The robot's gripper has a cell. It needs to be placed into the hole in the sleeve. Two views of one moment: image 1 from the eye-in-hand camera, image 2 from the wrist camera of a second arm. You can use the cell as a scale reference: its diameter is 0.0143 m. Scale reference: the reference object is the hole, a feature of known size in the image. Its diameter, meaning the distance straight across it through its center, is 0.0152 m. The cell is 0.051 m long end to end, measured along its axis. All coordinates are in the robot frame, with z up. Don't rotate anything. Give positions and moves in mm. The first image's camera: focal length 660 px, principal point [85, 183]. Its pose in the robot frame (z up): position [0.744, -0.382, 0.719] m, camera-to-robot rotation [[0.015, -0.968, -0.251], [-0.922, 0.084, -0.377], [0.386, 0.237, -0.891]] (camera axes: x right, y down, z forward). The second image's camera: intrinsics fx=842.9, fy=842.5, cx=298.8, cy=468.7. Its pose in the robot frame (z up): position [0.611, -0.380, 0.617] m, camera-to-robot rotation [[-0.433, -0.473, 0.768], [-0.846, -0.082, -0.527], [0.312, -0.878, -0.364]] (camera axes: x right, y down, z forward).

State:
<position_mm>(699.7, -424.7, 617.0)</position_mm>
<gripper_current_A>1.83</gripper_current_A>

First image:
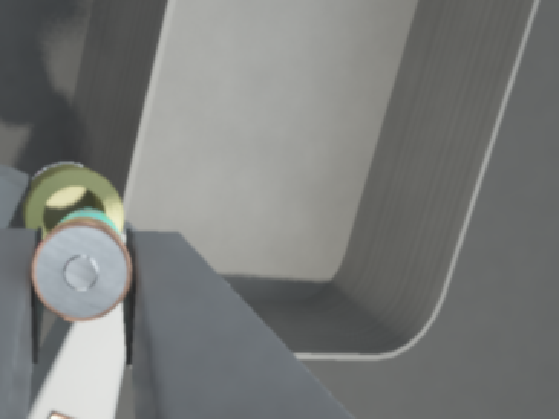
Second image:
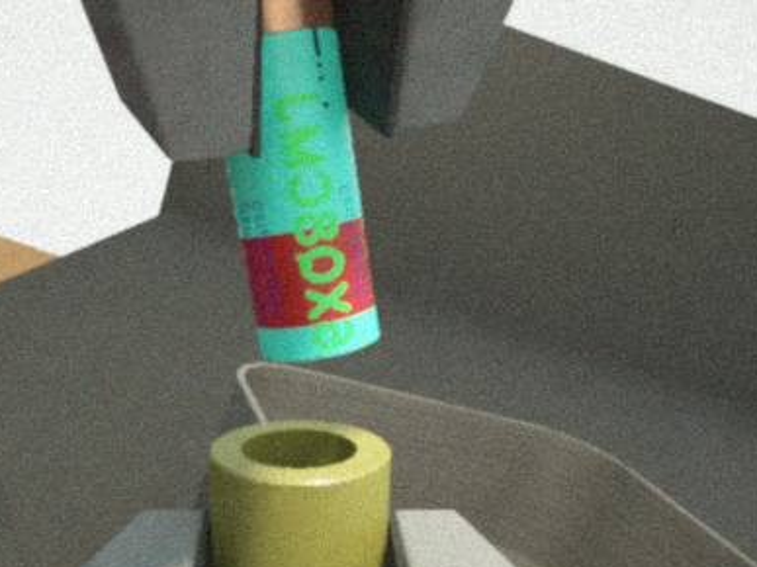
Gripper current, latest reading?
1.83 A
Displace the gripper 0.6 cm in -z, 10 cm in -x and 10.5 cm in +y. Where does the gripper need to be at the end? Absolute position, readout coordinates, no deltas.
(599.7, -319.7, 611.0)
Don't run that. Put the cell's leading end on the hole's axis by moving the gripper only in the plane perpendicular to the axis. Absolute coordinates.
(702.9, -423.6, 616.1)
